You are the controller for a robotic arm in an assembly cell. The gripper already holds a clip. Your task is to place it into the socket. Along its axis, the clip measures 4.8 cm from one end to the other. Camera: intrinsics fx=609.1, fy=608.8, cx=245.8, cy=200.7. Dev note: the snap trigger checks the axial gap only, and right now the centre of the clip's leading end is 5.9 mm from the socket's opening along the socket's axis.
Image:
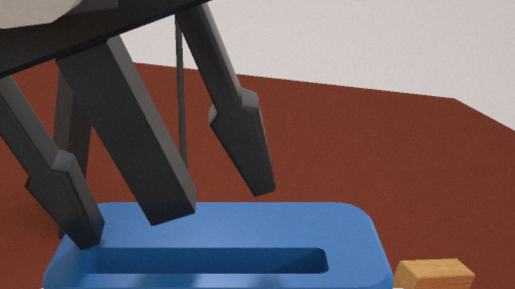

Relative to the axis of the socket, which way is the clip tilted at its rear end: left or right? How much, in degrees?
Left, 21°
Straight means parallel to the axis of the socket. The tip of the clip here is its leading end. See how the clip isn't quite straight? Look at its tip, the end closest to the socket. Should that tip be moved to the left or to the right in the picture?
Left
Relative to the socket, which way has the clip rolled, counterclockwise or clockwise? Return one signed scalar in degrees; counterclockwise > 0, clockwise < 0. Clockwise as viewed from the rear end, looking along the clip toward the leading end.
0
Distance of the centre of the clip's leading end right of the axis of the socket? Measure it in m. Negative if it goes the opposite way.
-0.004
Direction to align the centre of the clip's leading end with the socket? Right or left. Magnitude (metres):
Right, 0.004 m
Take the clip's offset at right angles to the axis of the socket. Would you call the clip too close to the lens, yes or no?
No
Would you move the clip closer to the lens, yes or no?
Yes
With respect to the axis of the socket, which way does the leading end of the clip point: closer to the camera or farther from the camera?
Farther
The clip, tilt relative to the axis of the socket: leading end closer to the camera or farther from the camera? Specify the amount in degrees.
Farther, 9°
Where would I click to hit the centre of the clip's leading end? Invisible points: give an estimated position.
(175, 209)
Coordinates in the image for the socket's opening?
(204, 260)
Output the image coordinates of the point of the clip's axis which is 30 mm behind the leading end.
(78, 29)
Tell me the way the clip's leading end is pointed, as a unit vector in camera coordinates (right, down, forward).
[0.34, 0.75, 0.57]
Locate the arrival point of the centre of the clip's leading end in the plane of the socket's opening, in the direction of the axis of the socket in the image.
(177, 243)
